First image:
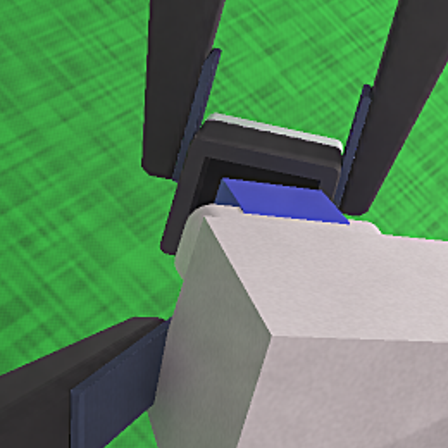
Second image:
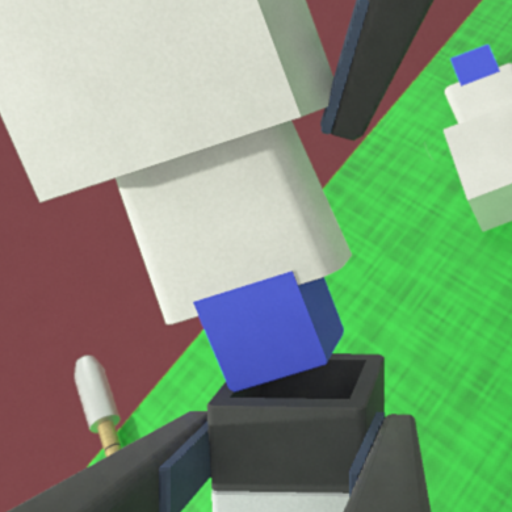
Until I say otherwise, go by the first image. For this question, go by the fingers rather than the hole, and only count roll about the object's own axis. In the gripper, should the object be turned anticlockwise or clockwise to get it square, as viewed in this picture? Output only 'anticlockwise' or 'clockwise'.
anticlockwise

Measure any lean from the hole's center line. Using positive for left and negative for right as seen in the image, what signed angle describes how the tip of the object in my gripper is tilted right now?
19°

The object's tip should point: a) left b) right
b

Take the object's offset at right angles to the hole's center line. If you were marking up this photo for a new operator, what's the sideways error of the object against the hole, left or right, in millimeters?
Right, 2.3 mm

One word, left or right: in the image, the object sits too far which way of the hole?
right

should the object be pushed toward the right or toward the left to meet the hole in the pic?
toward the left
